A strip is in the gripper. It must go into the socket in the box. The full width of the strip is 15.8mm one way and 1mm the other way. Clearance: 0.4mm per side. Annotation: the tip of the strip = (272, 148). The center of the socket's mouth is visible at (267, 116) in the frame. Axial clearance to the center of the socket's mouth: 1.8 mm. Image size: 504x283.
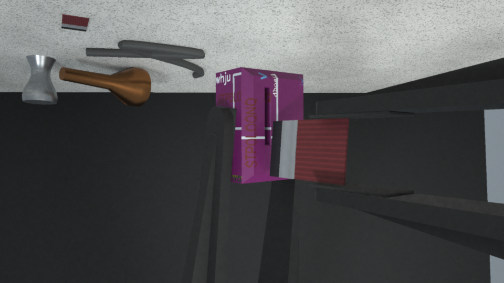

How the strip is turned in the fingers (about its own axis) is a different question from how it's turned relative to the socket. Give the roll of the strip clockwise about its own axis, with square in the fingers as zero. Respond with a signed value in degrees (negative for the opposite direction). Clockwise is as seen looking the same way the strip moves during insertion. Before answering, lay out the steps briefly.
Across its tip, its midline runs from (270, 176) to (274, 121)
Square in the fingers, that would run from (272, 176) to (272, 121)
So it's rolled about 4° clockwise
Answer: 4
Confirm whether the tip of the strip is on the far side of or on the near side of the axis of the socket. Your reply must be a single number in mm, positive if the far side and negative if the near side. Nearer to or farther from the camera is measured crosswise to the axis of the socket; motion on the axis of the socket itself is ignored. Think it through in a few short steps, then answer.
Tip at (272, 148), socket at (267, 116)
Gap along the axis ≈ 1.8 mm
Pushed straight in, it lands at (268, 148)
Its miss has a component of 0.4 px to the far side
Scale that way ≈ 2.66 px/mm
Offset = 0.4 / 2.66 = 0.2 mm
Answer: 0.2
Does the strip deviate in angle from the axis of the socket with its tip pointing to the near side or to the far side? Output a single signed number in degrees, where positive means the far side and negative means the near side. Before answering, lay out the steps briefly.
If it were straight, the strip would be seen about 40° from end-on
It's seen about 40° from end-on
Its tail end leans 40 - 40 = 0°
Answer: 0
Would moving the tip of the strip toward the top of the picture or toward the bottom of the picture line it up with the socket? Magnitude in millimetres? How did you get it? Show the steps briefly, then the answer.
Tip at (272, 148), socket at (267, 116)
Gap along the axis ≈ 1.8 mm
Pushed straight in, it lands at (268, 148)
Its miss has a component of 32.4 px toward the bottom of the picture
Scale that way ≈ 3.45 px/mm
Offset = 32.4 / 3.45 = 9.4 mm
Answer: Up, 9.4 mm
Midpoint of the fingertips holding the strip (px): (321, 150)
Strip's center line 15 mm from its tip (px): (310, 150)
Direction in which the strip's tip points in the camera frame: [-0.60, -0.01, 0.80]
